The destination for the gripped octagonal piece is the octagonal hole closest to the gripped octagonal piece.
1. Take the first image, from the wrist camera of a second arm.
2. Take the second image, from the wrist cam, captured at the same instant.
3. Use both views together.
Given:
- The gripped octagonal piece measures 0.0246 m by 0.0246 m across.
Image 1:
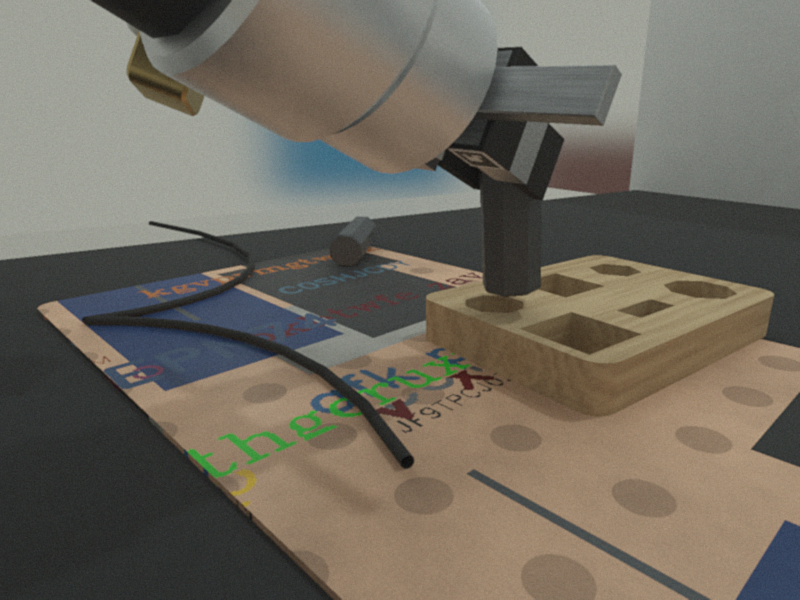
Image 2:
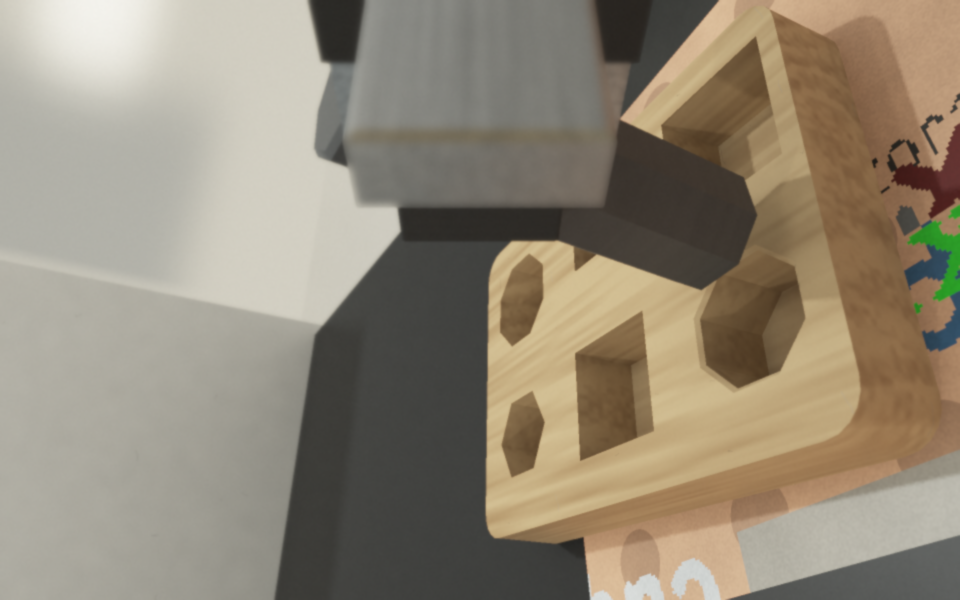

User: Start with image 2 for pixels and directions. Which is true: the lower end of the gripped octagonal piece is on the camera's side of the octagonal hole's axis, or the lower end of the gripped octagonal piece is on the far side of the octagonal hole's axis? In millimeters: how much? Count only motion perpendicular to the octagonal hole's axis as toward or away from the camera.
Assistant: far side, 5.1 mm
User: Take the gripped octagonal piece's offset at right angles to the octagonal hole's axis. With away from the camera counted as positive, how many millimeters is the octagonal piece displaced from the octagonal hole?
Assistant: 5.1 mm
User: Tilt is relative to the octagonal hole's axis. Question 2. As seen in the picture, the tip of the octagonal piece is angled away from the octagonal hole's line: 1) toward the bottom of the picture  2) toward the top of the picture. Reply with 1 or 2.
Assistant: 1
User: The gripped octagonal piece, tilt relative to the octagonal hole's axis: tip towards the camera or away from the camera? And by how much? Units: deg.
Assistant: away, 4 degrees
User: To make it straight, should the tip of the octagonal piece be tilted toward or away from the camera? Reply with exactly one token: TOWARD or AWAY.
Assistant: TOWARD
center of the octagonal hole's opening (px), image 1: [494, 302]
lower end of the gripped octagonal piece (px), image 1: [511, 287]
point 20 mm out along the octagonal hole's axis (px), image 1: [496, 262]
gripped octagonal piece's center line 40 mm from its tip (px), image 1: [510, 200]
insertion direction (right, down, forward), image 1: [0.01, 0.95, 0.31]
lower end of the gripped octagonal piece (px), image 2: [709, 232]
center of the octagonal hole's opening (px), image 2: [744, 317]
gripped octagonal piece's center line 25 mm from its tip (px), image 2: [619, 195]
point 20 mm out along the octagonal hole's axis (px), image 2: [670, 297]
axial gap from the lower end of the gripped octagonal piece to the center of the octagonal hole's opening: 12.0 mm
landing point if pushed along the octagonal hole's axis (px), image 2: [751, 245]
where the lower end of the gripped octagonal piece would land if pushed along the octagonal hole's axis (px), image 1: [510, 312]
